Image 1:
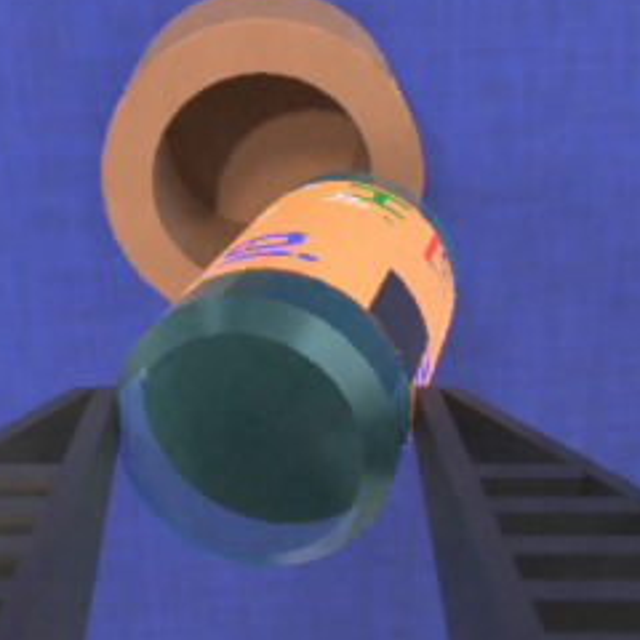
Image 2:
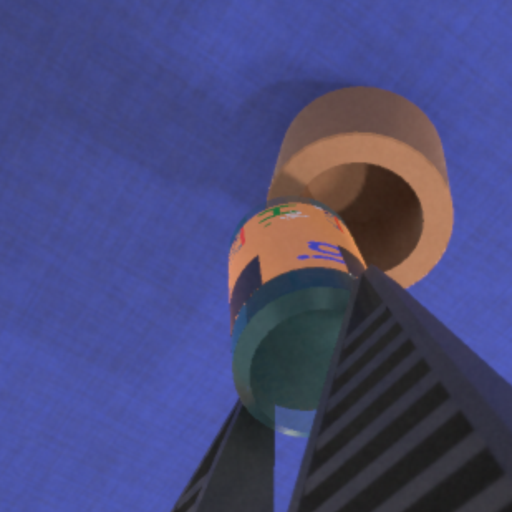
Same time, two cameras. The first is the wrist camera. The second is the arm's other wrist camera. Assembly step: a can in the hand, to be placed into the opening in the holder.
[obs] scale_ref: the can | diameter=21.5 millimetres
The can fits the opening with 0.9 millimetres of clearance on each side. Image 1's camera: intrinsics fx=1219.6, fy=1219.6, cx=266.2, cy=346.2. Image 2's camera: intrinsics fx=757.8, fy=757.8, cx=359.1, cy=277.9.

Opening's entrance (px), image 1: (262, 183)
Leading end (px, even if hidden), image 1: (355, 270)
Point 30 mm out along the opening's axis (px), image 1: (260, 286)
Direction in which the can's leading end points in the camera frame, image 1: [0.25, -0.35, 0.90]
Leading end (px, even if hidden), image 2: (290, 251)
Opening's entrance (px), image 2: (358, 222)
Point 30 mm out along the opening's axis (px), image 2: (353, 320)
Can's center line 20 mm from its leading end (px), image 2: (301, 298)
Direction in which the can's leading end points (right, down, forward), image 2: [-0.17, -0.38, 0.91]
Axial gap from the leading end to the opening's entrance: 6 mm
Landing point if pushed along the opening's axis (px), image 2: (293, 234)
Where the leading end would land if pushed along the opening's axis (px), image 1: (351, 250)
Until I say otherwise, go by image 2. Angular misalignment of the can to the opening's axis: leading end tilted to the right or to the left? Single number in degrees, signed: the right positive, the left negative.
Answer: -10
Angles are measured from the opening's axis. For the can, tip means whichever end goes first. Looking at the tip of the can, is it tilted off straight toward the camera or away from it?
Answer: Away
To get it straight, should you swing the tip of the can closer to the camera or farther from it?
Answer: closer
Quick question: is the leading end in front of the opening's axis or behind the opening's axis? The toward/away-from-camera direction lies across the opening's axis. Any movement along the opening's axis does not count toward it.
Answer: Behind
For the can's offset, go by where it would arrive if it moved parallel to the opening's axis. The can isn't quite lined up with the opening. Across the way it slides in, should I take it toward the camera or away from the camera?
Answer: toward
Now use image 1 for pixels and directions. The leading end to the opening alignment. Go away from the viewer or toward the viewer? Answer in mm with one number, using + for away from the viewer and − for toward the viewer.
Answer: -8
